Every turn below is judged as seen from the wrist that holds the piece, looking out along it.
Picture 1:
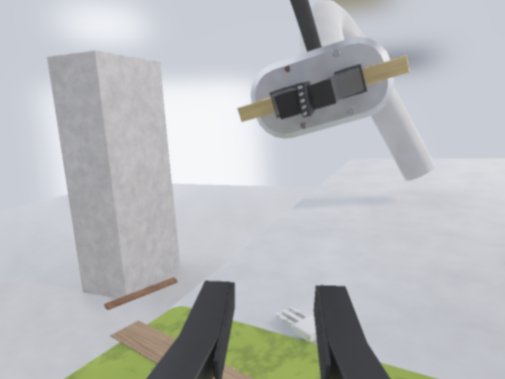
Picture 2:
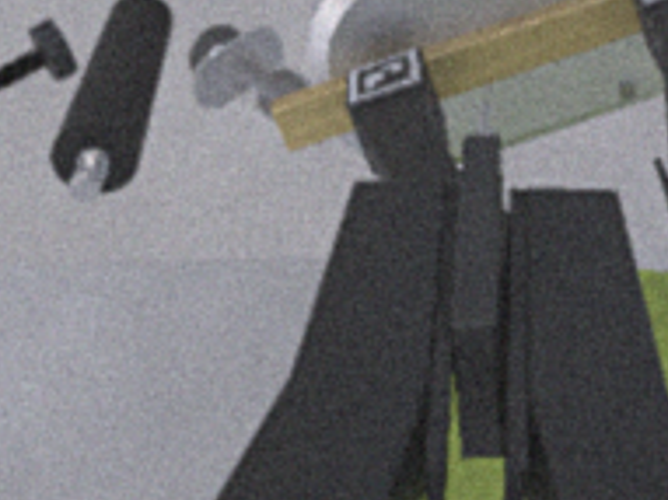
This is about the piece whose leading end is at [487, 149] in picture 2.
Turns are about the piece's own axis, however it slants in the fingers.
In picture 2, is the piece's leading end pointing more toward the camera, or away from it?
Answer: away

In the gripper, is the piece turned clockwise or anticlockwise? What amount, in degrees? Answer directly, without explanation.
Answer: anticlockwise, 4.7°

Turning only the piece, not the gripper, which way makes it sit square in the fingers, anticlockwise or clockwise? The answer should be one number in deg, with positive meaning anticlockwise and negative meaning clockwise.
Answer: -4.7
